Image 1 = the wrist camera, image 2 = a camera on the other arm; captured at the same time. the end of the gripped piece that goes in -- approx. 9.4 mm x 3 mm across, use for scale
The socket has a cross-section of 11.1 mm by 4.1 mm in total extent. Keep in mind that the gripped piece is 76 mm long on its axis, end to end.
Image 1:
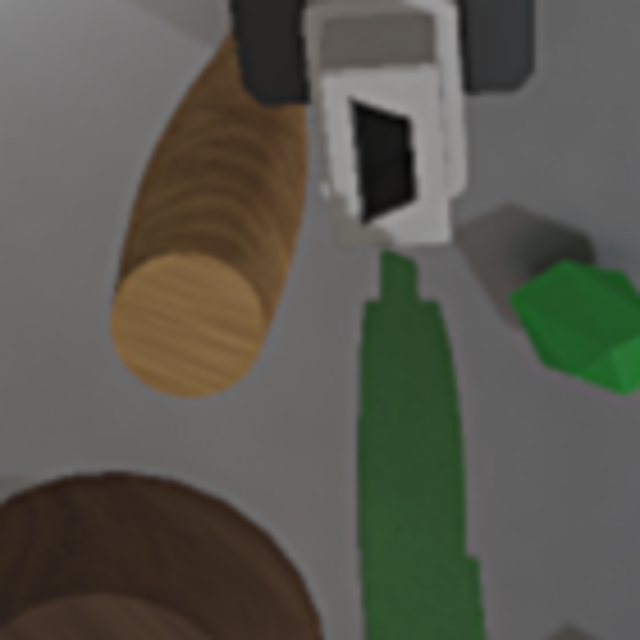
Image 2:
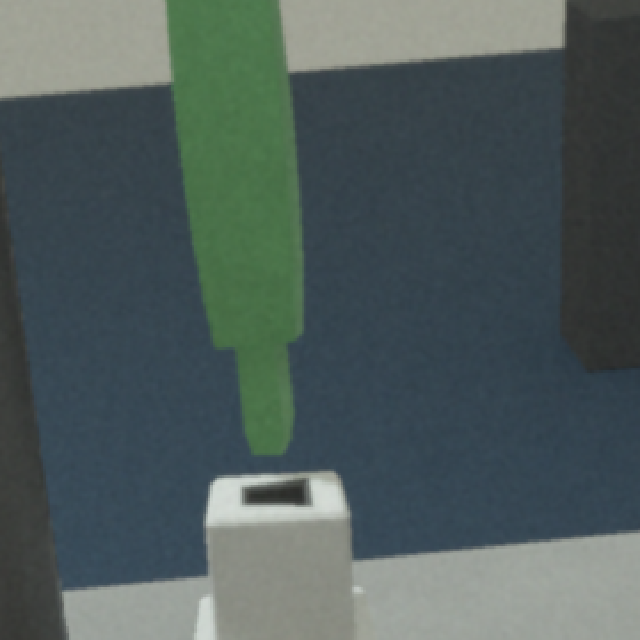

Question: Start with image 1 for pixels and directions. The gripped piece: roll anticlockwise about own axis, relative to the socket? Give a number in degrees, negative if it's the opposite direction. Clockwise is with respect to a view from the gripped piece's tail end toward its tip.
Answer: -6
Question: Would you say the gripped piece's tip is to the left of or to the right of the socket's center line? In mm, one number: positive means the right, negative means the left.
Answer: 1.1
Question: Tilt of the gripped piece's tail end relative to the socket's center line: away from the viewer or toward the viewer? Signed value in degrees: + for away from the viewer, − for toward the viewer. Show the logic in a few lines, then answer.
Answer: If it were straight, the gripped piece would be seen about 35° from end-on
It's seen about 35° from end-on
Its tail end leans 35 - 35 = 0°
So: 0
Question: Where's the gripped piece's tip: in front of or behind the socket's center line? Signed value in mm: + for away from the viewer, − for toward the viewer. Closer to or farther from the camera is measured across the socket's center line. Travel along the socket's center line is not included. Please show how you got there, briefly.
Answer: Image 1: tip at (396, 283), socket at (385, 161)
Image 2: tip at (271, 448), socket at (276, 493)
Let g be the gap along the axis, d the offset away from image 1's camera, and s the offset to the right in image 1
s ≈ 1.1 mm
In image 1 it looks 10.1 mm out along the axis: 0.53 g + 0.85 d - 0.01 s = 10.1
In image 2 it looks 3.4 mm out along the axis: 0.99 g + 0.17 d + 0.02 s = 3.4
Solving: g = 1.5 mm, d = 10.9 mm
So: 10.9
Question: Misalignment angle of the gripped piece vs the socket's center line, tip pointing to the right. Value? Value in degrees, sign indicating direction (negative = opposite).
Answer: -3
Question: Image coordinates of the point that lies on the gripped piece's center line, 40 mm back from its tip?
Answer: (417, 624)
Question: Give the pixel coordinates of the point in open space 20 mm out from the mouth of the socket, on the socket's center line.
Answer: (381, 306)
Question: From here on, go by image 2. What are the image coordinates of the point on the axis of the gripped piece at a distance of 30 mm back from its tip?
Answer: (227, 32)
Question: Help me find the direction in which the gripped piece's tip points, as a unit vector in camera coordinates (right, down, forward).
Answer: [0.10, 0.96, 0.27]
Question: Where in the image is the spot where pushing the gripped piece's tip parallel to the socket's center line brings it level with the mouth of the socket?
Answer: (273, 469)
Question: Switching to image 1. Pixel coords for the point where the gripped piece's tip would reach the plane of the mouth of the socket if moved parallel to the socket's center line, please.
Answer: (396, 272)
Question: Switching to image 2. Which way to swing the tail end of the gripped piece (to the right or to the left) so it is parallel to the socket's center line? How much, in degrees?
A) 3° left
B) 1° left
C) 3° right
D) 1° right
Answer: C
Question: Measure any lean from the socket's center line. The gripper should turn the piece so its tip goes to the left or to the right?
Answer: So the tip goes to the left.
